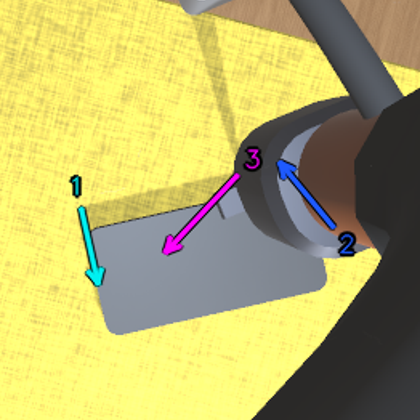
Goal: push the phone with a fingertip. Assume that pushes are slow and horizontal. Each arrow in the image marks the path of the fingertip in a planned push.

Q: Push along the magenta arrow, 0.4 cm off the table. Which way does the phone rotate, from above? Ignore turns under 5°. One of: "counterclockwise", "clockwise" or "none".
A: counterclockwise
